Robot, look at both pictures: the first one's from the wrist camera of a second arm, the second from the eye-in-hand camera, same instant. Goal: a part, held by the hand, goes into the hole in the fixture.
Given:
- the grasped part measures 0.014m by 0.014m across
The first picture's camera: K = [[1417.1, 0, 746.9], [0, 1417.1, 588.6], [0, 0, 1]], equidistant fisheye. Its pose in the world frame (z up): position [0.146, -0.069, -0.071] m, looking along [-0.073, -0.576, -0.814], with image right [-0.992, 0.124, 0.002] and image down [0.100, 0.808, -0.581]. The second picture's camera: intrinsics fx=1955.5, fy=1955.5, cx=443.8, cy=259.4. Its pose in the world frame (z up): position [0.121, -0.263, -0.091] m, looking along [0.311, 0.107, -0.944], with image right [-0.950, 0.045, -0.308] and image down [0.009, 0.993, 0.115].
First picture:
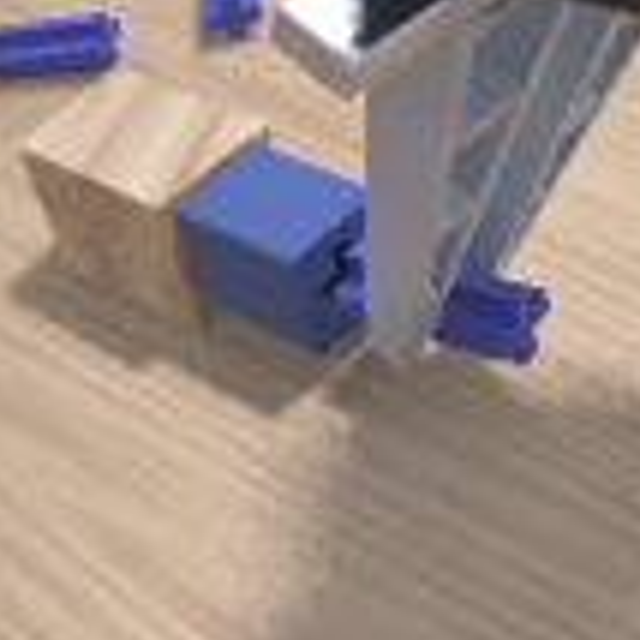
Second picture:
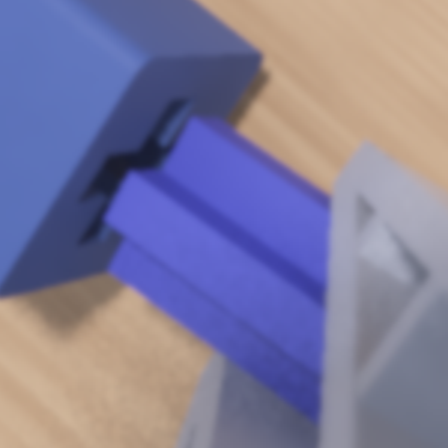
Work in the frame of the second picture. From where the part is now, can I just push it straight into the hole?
Not yet. Tilt the part's rear end 4° down in the image and 6° away from the camera, pivoting on its tip. Then push it straight in.

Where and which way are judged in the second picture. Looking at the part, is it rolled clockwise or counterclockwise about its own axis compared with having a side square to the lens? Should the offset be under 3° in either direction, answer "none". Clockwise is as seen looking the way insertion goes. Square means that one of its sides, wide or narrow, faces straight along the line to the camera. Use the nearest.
counterclockwise
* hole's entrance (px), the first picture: [349, 274]
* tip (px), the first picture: [361, 279]
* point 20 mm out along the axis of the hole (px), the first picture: [435, 312]
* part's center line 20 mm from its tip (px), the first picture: [454, 305]
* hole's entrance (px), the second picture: [136, 172]
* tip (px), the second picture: [163, 194]
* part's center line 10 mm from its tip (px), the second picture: [261, 264]
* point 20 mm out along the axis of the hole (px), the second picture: [330, 331]
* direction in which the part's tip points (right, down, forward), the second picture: [-0.79, -0.55, 0.27]
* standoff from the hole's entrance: 3 mm
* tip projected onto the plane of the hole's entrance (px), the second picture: [136, 171]
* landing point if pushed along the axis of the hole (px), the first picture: [349, 273]
